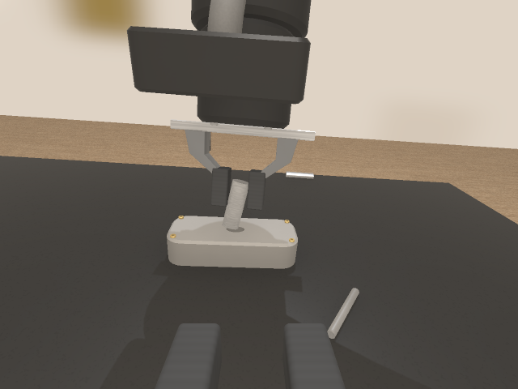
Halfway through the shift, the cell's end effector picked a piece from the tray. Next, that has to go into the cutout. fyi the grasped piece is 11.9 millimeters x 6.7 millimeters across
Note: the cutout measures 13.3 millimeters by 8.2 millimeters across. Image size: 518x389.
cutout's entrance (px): (235, 229)
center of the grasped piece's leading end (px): (230, 226)
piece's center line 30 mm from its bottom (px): (239, 188)
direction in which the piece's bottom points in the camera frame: [-0.25, 0.89, 0.37]
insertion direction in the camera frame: [-0.07, 0.91, 0.41]
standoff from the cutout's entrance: 2 mm
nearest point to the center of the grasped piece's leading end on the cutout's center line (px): (235, 226)
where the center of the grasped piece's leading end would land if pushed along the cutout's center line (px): (230, 229)
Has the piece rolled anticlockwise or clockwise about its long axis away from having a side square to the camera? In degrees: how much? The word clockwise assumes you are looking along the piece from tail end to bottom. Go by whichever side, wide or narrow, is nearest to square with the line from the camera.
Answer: Can't tell exactly from this view: probably between 22 degrees clockwise and 6 degrees anticlockwise. I'd look again from closer, or from another side.
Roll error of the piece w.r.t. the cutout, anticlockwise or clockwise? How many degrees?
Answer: Unclear from this view: somewhere between 15 degrees clockwise and 13 degrees anticlockwise. A closer look or another angle would help.
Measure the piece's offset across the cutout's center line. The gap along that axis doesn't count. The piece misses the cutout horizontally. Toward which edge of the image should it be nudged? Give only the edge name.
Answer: right
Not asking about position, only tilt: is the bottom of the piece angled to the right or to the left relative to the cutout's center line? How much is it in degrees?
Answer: left, 11 degrees
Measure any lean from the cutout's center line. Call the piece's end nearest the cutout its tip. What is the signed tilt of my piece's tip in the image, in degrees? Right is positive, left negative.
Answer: -11°
